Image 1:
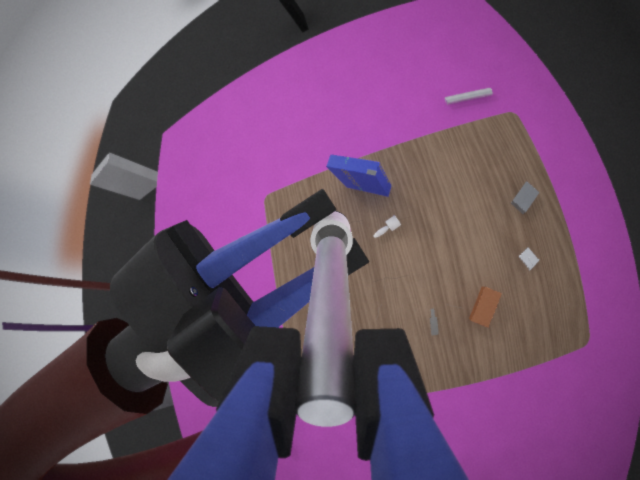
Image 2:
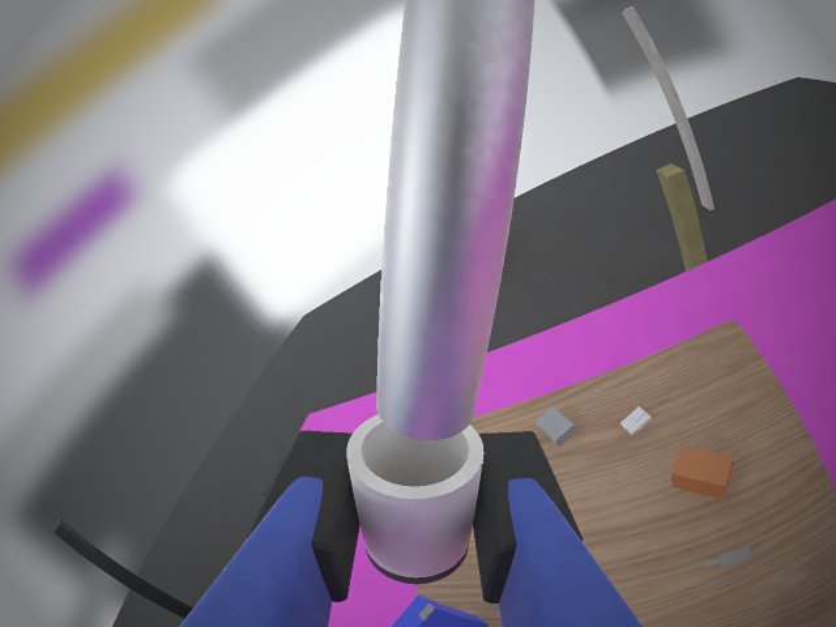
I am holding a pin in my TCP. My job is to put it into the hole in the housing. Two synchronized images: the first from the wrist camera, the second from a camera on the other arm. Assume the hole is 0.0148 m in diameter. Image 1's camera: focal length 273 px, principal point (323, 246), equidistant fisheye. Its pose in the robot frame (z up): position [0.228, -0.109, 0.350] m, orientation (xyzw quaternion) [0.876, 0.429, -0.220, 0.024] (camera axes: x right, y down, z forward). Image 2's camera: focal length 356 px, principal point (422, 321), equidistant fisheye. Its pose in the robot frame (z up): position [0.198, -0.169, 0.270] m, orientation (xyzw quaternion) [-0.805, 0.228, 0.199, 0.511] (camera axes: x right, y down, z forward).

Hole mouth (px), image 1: (331, 240)
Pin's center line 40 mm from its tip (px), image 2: (465, 51)
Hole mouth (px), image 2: (415, 446)
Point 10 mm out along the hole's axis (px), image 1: (331, 247)
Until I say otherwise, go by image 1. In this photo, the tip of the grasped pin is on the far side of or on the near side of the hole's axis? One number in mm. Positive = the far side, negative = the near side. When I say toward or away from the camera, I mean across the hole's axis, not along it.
+2
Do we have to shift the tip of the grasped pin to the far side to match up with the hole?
No
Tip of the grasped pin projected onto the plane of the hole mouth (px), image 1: (331, 244)
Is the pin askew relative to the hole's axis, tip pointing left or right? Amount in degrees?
0°
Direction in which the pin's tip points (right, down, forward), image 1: [0.04, -0.41, 0.91]
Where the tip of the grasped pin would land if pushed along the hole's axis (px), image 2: (424, 450)
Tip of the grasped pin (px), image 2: (424, 410)
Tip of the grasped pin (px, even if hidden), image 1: (331, 248)
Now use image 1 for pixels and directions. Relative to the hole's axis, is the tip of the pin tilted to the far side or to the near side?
Near side
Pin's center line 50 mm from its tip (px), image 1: (328, 328)
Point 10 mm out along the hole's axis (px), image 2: (414, 386)
